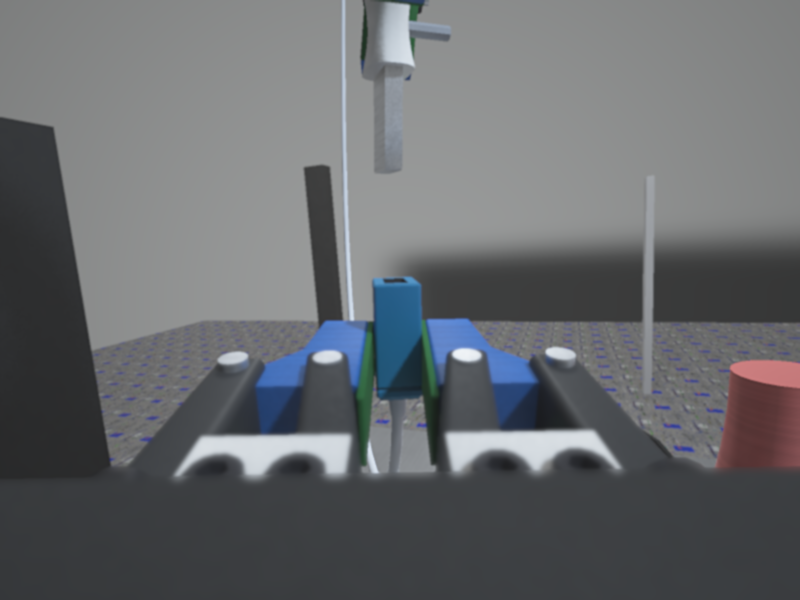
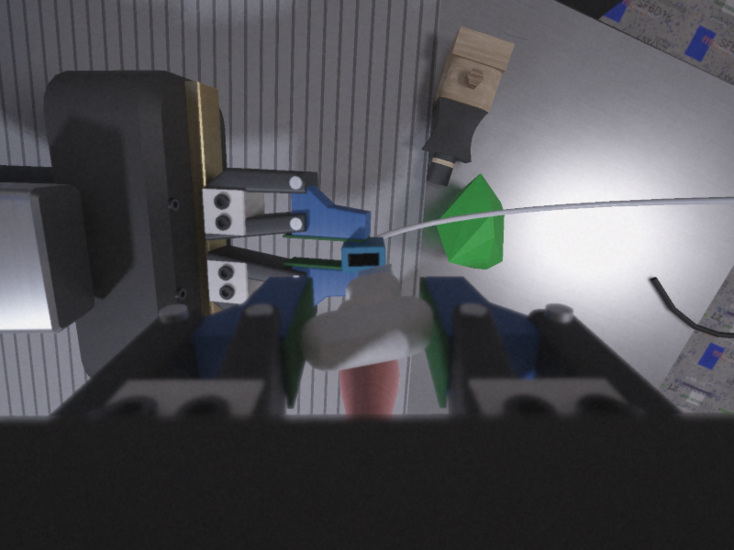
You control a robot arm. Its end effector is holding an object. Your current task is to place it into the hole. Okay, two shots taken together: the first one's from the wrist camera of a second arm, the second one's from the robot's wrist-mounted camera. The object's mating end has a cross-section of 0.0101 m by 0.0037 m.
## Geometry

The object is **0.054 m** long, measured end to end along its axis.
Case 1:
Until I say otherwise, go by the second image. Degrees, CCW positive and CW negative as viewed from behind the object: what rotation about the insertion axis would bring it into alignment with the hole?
-12°

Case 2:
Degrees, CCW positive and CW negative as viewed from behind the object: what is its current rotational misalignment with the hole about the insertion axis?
12°

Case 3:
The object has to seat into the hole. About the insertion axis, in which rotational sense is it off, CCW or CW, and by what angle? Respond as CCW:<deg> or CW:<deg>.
CCW:12

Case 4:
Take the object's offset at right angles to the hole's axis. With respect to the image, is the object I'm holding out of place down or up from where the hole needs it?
up

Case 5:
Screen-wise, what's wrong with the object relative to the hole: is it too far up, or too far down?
It's too far up on the screen.

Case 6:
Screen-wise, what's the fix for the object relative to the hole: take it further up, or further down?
Take it further down on the screen.

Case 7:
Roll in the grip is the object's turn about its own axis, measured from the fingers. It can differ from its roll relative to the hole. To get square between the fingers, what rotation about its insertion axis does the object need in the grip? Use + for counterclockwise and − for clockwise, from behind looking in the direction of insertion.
-13°

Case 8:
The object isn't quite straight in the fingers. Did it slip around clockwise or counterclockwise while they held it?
It slipped around counterclockwise, 13 degrees.

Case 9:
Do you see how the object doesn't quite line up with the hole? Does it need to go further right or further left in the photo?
It needs to go further left.

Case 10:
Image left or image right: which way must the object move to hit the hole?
Image left

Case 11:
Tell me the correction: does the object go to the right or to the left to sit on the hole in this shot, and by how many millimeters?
To the left, 4.3 millimeters

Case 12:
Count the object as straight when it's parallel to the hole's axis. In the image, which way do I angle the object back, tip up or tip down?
Tip down

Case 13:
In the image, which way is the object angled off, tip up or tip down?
Tip up

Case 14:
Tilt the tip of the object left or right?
Left

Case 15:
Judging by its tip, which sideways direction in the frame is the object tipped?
Right

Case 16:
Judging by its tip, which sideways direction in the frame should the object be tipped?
Left
